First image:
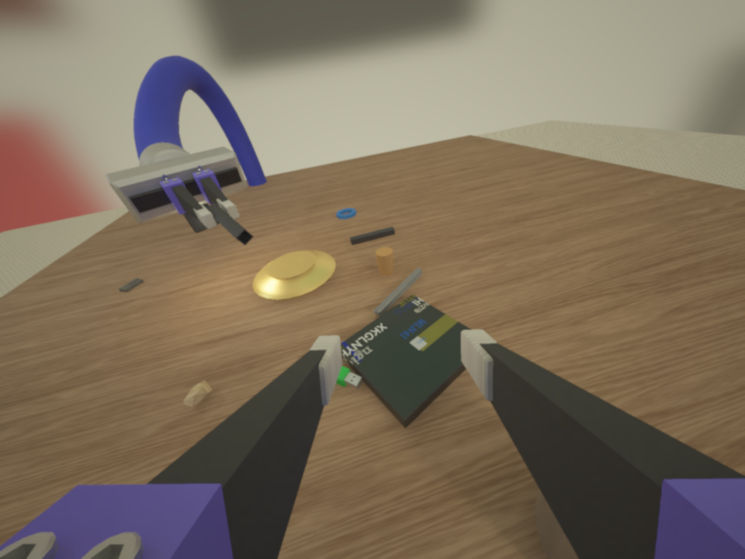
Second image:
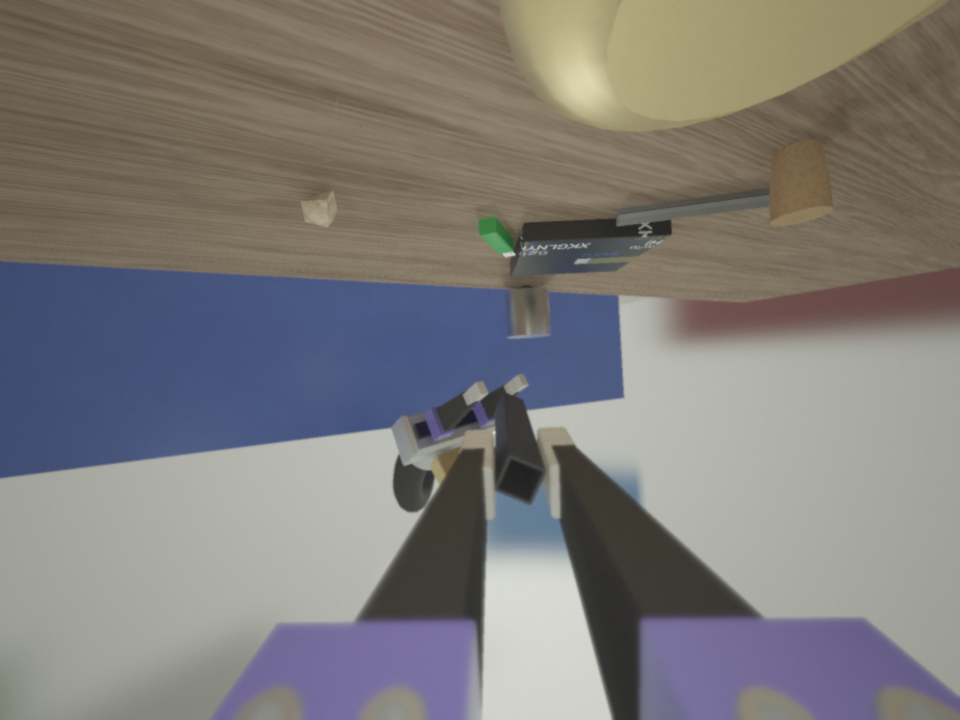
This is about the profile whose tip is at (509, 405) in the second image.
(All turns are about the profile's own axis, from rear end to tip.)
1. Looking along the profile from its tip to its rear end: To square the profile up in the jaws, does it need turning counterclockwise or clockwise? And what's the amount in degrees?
26° clockwise
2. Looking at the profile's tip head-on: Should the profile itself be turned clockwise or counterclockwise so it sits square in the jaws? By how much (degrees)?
26° clockwise
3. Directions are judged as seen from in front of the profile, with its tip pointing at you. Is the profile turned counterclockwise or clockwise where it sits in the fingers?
counterclockwise
